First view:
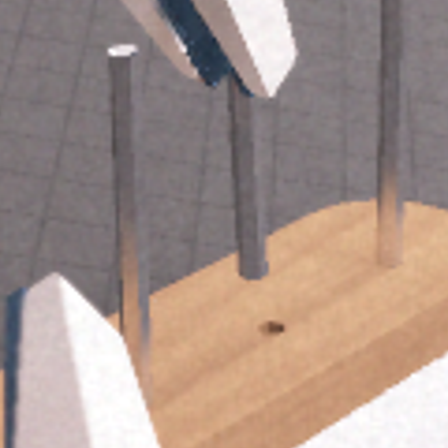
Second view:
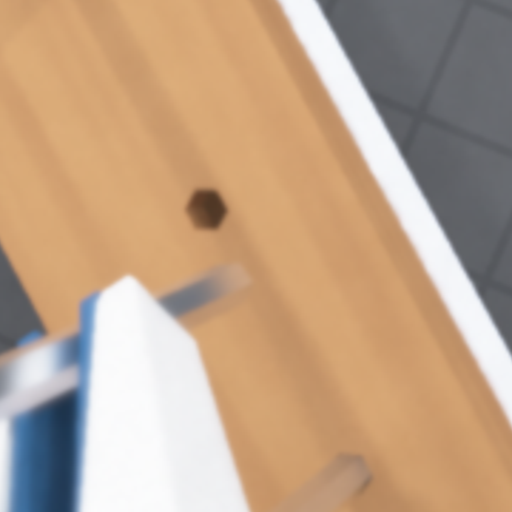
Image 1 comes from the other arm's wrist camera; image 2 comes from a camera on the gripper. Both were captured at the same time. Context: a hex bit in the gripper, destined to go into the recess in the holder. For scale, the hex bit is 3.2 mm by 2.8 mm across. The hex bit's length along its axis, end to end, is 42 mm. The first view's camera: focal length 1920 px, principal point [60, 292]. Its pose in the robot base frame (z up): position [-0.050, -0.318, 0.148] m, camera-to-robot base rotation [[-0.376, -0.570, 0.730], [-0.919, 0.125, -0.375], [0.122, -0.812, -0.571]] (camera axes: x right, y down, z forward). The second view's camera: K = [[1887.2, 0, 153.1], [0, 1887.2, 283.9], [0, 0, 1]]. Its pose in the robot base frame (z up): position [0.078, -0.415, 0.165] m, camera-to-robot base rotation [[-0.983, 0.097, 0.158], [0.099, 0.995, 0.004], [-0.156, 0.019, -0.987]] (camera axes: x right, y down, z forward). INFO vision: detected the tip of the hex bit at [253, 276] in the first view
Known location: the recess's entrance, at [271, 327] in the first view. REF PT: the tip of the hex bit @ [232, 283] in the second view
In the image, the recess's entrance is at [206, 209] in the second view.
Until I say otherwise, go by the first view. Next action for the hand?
Swing the hex bit's back end 2° right, pivoting on its tip. Roll it 7° clockwise, as seen from its back end. Move the hex bit 0.20 cm right and 0.63 cm away from the camera. Then slide it straight in.
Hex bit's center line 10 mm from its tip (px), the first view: [248, 188]
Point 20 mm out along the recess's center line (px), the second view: [102, 239]
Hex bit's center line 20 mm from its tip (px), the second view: [112, 338]
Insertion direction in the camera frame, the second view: [0.36, -0.13, 0.92]
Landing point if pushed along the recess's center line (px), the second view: [273, 266]
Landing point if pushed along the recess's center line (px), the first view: [254, 353]
